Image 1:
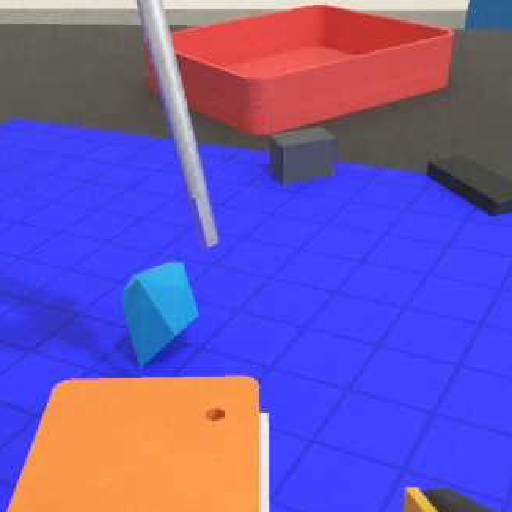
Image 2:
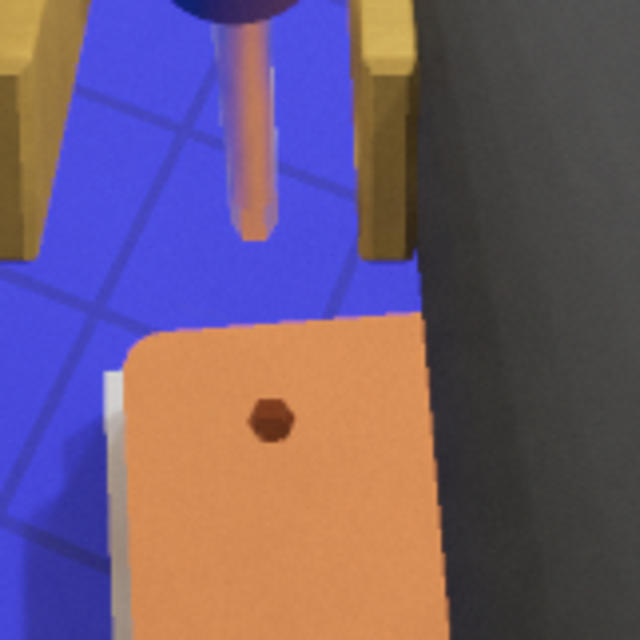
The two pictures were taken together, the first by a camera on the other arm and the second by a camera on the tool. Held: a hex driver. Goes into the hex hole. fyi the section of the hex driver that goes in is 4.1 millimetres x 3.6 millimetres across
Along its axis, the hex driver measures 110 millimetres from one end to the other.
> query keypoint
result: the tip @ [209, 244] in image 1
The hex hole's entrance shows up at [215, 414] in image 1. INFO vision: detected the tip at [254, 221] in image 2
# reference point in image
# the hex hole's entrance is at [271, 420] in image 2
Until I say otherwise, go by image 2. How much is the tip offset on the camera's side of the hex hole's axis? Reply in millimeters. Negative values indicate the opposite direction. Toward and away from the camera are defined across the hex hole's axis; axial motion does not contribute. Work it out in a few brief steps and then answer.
Image 2: tip at [254, 221], hex hole at [271, 420]
Image 1: tip at [209, 244], hex hole at [215, 414]
Let g be the gap along the axis, d the offset away from image 2's camera, and s the offset to the right in image 2
s ≈ -2.8 mm
In image 2 it looks 15.9 mm out along the axis: 0.37 g + 0.93 d + 0.01 s = 15.9
In image 1 it looks 33.1 mm out along the axis: 0.78 g - 0.15 d - 0.61 s = 33.1
Solving: g = 40.4 mm, d = 1.0 mm
Answer: -1.0
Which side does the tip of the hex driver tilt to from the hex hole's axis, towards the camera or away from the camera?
away
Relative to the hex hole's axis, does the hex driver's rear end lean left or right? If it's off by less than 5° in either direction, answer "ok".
ok
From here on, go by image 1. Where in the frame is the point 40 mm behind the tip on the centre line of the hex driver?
[152, 13]
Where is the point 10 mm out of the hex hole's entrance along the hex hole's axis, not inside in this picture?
[212, 379]
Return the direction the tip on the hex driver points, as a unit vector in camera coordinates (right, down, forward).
[0.23, 0.78, 0.58]
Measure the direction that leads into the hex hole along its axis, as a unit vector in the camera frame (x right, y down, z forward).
[0.06, 0.76, 0.65]
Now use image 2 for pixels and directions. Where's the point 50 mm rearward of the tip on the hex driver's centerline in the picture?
[240, 3]
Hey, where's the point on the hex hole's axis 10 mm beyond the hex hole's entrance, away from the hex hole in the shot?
[274, 379]
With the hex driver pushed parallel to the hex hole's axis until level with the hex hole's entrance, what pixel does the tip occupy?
[244, 409]
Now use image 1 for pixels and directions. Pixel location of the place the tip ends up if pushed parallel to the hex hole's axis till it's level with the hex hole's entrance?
[221, 407]
